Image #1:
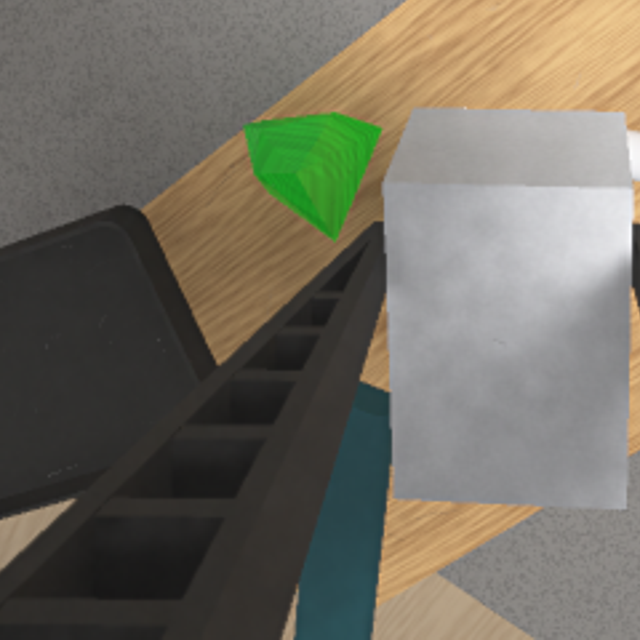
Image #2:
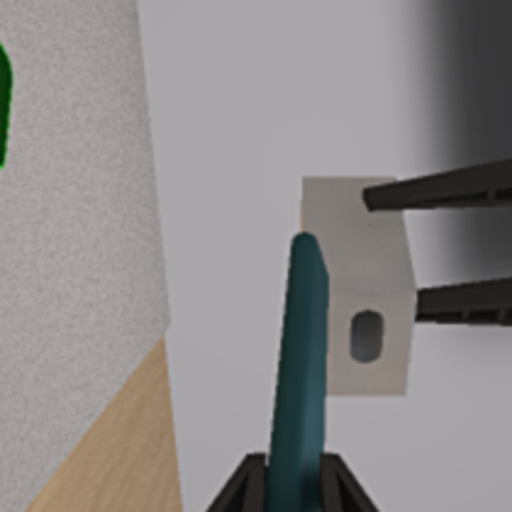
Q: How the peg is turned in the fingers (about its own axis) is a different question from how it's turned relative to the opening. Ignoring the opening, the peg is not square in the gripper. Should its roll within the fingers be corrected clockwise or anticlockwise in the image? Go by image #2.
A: Clockwise
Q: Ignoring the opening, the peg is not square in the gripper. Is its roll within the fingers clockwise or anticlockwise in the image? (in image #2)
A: Anticlockwise
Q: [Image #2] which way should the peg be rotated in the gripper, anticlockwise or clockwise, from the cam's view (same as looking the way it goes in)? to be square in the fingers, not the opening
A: clockwise
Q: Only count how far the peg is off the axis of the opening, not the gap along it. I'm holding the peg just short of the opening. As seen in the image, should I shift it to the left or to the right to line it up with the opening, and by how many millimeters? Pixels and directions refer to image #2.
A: To the right, 10.7 mm
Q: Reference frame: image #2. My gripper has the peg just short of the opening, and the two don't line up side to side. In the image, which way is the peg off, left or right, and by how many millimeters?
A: Left, 10.7 mm
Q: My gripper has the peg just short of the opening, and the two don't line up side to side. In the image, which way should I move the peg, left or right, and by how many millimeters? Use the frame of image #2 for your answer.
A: Right, 10.7 mm
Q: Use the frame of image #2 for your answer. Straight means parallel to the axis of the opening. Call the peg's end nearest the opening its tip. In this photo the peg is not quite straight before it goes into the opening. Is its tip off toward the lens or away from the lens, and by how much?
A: Away from the lens, 8°
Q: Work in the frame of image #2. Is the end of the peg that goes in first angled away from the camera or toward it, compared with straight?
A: away
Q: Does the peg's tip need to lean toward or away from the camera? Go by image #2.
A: It needs to lean toward the camera.
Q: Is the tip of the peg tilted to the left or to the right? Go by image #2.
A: The tip is tilted to the right.
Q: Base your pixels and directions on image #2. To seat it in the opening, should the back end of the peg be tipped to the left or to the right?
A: right
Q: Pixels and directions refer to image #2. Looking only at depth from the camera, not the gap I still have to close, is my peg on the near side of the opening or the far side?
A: It's on the near side.
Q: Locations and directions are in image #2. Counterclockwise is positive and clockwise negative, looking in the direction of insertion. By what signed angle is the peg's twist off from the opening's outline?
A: +17°
